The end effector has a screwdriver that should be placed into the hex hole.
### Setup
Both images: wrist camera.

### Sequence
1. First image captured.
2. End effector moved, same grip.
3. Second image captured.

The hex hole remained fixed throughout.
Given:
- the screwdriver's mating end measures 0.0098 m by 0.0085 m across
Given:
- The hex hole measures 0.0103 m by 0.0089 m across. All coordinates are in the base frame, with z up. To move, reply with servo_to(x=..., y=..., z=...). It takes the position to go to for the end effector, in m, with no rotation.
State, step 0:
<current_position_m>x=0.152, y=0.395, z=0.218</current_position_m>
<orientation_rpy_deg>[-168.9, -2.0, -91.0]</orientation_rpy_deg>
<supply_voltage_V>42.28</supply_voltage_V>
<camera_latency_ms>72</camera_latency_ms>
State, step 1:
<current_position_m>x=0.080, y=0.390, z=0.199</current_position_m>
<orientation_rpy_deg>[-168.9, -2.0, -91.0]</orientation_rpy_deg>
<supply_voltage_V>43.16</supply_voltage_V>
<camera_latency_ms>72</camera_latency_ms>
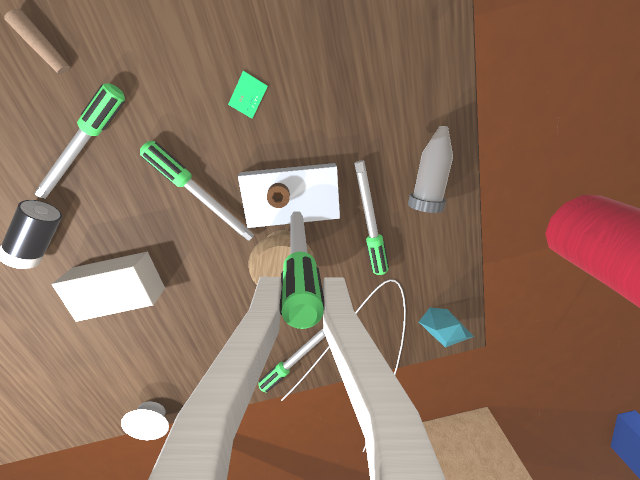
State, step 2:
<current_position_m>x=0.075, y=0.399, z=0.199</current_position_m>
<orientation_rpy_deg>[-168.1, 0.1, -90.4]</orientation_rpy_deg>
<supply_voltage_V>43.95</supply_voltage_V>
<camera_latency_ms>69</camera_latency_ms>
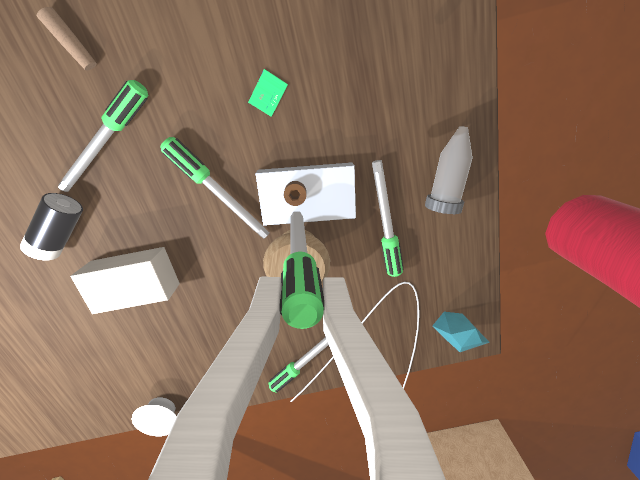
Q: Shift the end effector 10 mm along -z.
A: servo_to(x=0.075, y=0.399, z=0.189)
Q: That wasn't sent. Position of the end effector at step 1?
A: x=0.080, y=0.390, z=0.199
